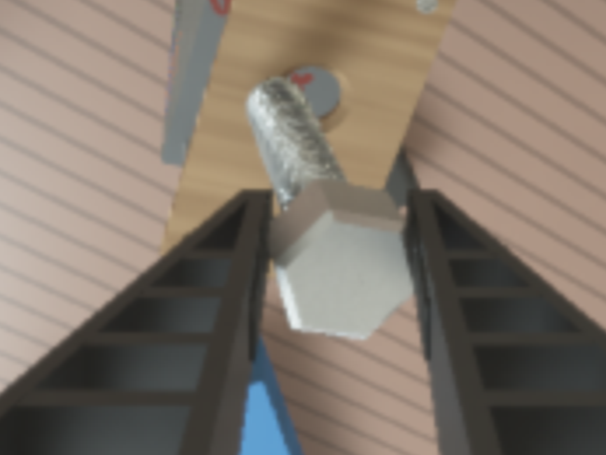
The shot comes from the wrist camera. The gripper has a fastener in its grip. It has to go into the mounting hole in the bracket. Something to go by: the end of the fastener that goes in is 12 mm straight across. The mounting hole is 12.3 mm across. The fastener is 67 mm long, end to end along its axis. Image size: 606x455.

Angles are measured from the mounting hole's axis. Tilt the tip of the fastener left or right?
Right
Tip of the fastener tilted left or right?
Left
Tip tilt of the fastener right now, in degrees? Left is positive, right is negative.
+7°
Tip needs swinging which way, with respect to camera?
Toward the camera.
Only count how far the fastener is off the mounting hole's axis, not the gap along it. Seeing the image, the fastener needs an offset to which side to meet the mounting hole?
The right
